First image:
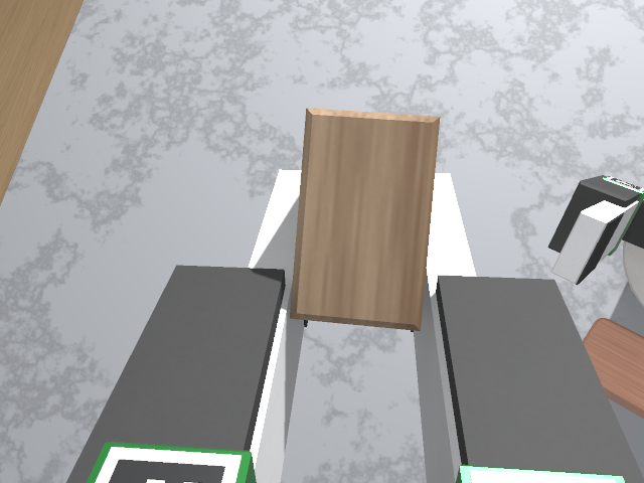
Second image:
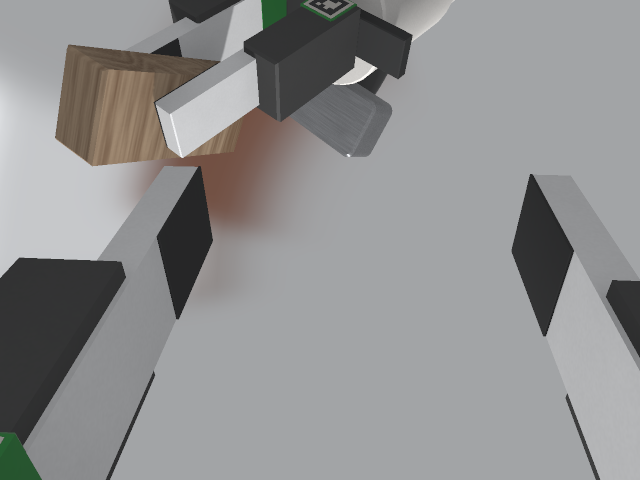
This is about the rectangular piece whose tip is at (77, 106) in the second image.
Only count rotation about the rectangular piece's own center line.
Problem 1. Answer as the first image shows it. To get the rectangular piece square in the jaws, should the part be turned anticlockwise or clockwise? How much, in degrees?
3 degrees anticlockwise
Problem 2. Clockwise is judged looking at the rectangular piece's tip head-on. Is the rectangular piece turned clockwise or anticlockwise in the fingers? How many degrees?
3 degrees anticlockwise
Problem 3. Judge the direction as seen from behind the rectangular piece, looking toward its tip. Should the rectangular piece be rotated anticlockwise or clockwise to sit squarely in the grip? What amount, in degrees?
3 degrees anticlockwise
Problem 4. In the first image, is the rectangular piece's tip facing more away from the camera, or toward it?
Away
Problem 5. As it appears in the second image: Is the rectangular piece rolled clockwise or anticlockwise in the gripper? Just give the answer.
Anticlockwise
